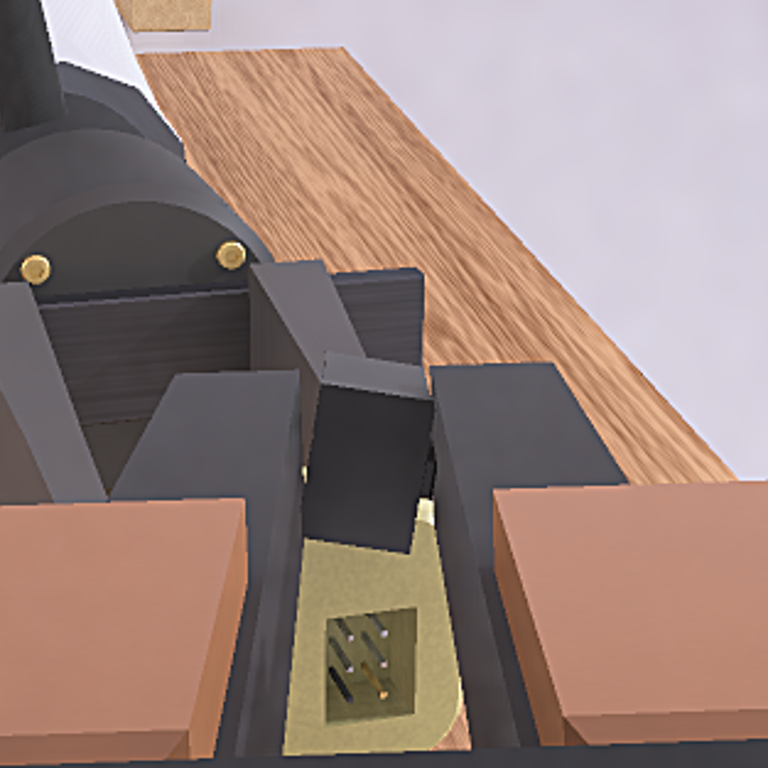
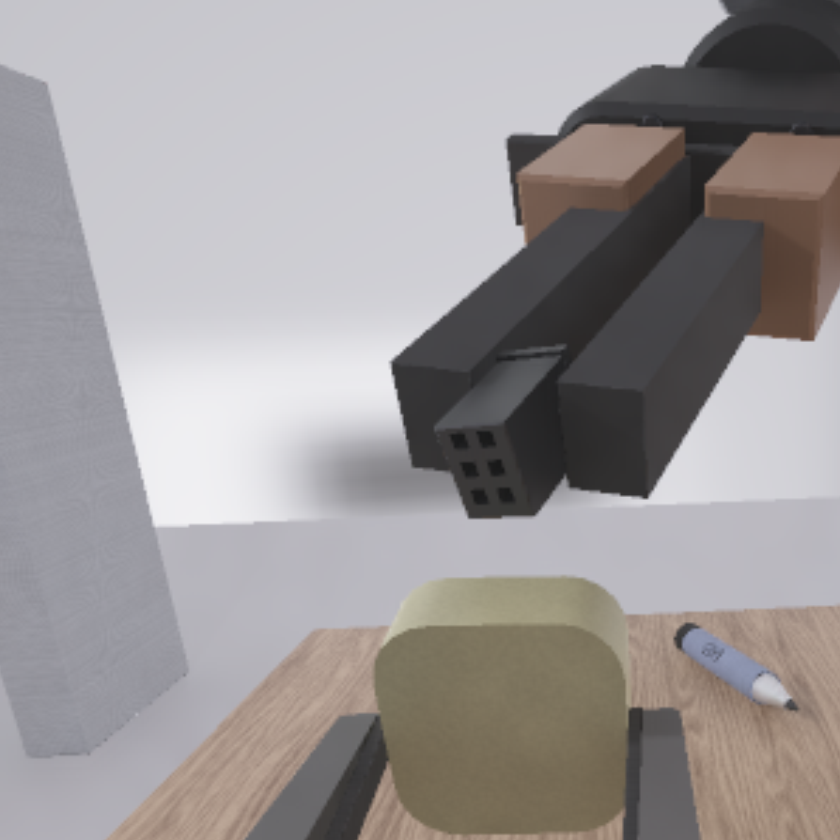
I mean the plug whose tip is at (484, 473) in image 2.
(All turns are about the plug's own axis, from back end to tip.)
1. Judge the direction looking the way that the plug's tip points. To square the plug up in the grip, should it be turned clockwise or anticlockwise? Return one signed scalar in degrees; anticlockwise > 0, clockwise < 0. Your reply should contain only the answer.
11

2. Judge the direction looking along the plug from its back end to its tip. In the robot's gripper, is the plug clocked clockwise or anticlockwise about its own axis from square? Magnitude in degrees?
clockwise, 11°

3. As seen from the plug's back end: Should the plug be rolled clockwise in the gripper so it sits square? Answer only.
no

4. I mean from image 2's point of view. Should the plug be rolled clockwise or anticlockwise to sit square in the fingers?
clockwise
